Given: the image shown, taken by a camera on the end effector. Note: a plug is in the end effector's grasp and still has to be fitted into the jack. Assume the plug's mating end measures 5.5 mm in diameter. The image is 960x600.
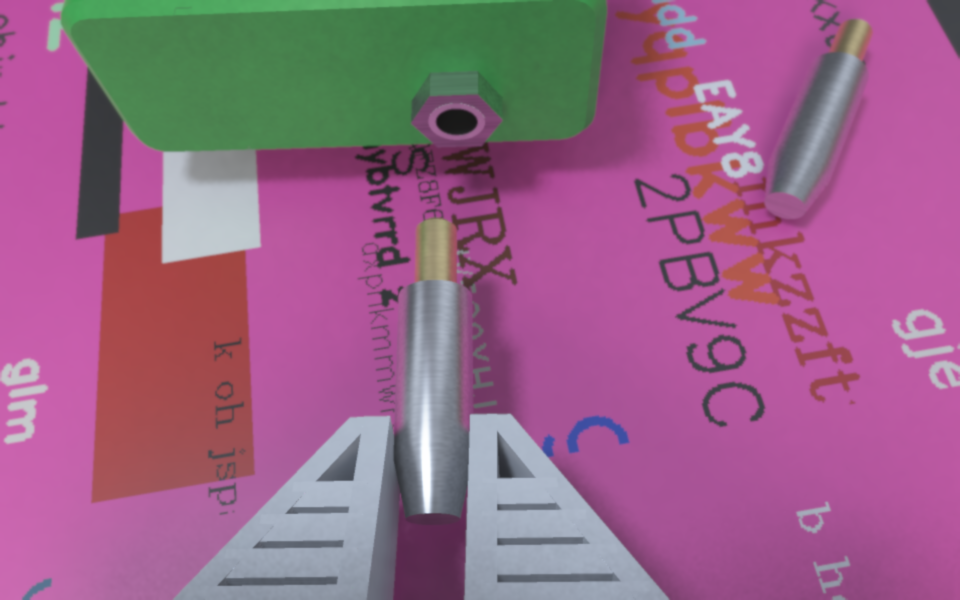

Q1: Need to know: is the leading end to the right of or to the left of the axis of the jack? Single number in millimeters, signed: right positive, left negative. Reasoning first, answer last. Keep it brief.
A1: Leading end at (436, 225), jack at (456, 122)
Gap along the axis ≈ 15.6 mm
Pushed straight in, it lands at (438, 132)
Its miss has a component of 18.2 px left
Scale that way ≈ 7.06 px/mm
Offset = 18.2 / 7.06 = 2.6 mm
So: -2.6
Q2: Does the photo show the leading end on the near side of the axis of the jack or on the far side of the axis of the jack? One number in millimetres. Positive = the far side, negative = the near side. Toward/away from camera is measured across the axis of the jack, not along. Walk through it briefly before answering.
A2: Leading end at (436, 225), jack at (456, 122)
Gap along the axis ≈ 15.6 mm
Pushed straight in, it lands at (438, 132)
Its miss has a component of 10.9 px to the far side
Scale that way ≈ 4.49 px/mm
Offset = 10.9 / 4.49 = 2.4 mm
So: 2.4
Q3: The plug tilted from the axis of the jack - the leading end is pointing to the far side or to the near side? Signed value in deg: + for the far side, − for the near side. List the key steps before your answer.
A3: If it were straight, the plug would be seen about 58° from end-on
It's seen about 57° from end-on
Its tail end leans 58 - 57 = 1° to the near side, so its leading end points to the far side
So: 1
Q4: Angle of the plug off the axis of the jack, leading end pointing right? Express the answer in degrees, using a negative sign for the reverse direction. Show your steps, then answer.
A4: Leading end at (436, 225)
30 mm back along its center line: (433, 440)
If it were straight, that would be at (431, 440)
The difference has a component of 2.4 px right
At about 8.48 px/mm, that's 2.4 / 8.48 = 0.3 mm
Its tail end leans asin(0.3 / 30) = 1° that way, so its leading end points left
So: -1
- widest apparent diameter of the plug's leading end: 29 px
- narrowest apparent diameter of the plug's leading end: 15 px
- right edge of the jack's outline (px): (477, 122)
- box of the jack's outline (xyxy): [435, 108, 477, 135]
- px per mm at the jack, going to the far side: 4.6
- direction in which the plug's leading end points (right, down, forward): [-0.01, -0.89, 0.46]
